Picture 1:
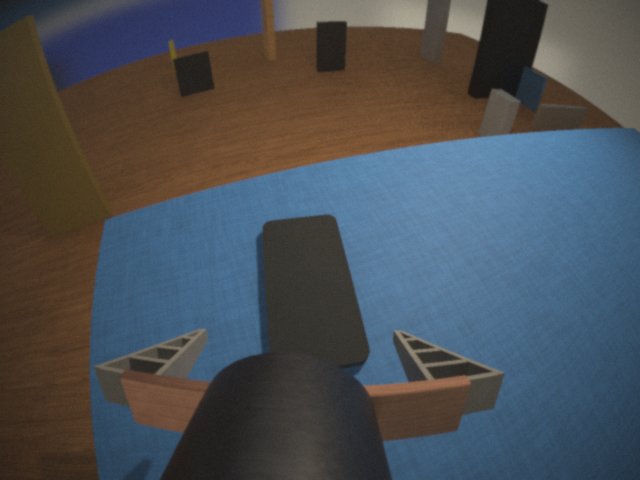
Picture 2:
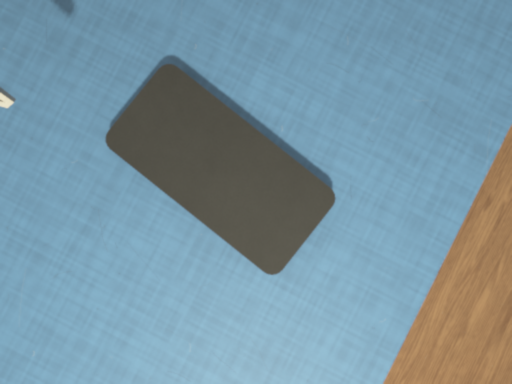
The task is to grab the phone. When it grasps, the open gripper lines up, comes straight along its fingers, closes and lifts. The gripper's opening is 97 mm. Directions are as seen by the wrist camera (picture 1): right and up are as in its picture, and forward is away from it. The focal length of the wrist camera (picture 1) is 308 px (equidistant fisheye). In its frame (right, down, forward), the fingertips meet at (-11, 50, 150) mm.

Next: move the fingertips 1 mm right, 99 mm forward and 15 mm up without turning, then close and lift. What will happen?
It's held firmly, and lifts cleanly.
